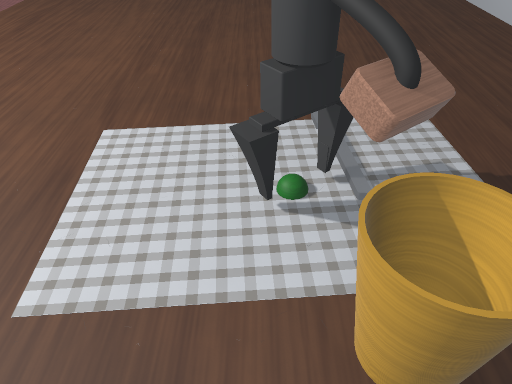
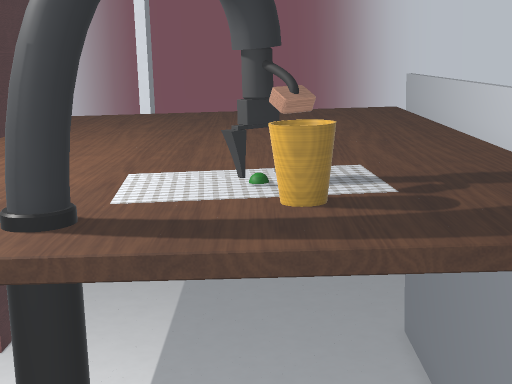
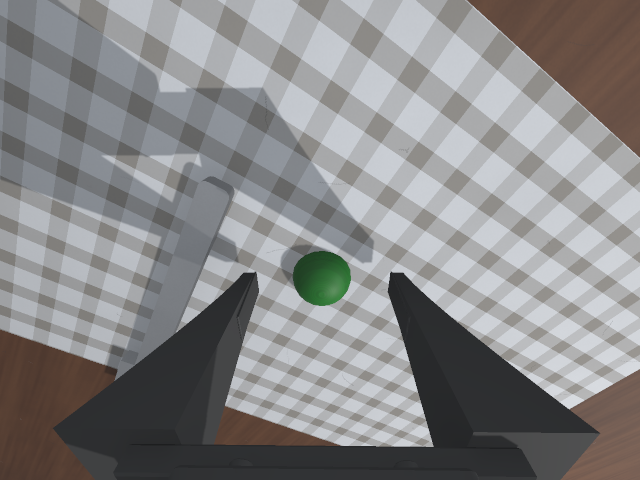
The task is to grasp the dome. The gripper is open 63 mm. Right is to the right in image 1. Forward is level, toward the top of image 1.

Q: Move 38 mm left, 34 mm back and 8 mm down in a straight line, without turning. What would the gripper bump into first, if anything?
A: The dome
